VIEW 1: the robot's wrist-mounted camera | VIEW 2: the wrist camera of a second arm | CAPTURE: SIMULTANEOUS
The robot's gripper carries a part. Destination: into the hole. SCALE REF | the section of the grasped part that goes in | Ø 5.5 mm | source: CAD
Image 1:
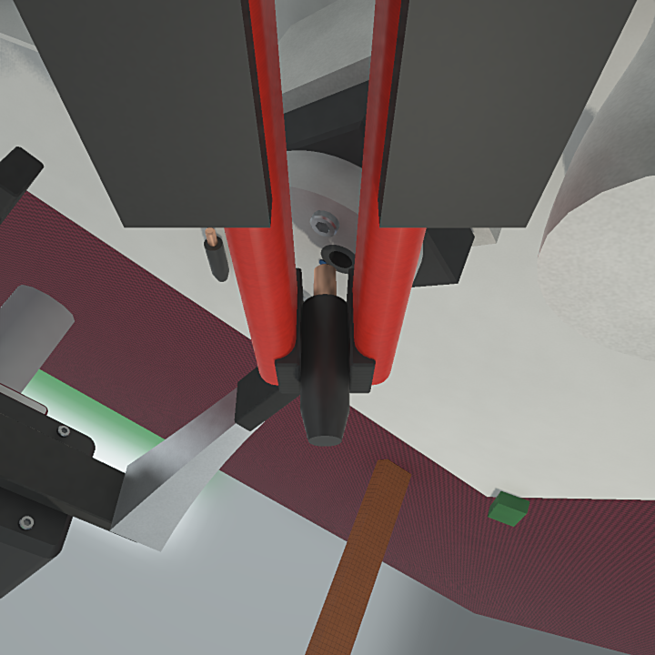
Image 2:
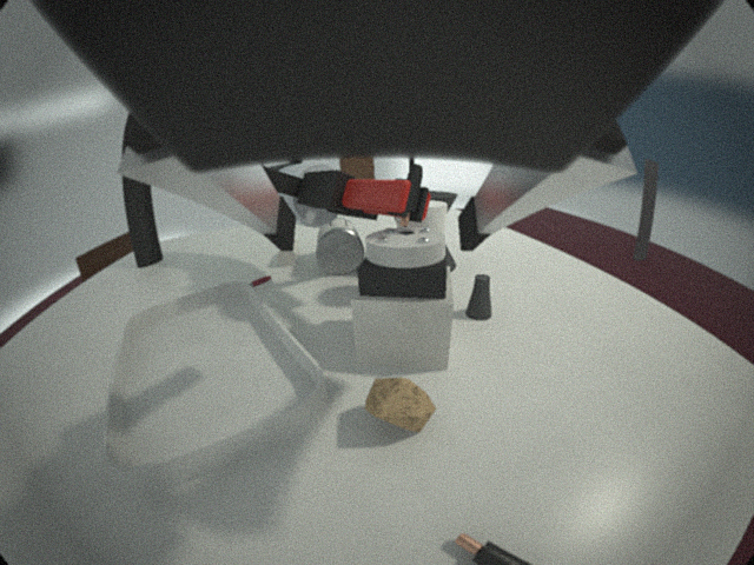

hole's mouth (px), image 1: (340, 259)
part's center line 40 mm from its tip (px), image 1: (325, 423)

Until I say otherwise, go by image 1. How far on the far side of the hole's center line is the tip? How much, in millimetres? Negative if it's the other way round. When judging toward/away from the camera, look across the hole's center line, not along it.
-1

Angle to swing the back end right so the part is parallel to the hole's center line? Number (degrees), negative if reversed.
-22
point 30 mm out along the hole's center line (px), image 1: (291, 358)
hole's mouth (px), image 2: (406, 232)
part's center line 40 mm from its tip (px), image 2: (416, 170)

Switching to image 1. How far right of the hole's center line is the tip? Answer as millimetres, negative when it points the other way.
-2

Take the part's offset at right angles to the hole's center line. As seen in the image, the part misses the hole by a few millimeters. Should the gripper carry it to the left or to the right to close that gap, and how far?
To the right, 2 mm
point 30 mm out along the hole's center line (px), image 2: (405, 188)
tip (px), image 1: (325, 268)
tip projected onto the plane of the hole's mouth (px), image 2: (403, 233)
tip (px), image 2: (403, 226)
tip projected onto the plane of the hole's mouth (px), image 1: (332, 253)
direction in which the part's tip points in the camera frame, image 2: [-0.23, 0.96, 0.13]

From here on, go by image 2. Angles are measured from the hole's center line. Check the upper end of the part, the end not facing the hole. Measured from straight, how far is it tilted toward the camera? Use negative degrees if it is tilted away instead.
-17°

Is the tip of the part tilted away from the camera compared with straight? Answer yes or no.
no
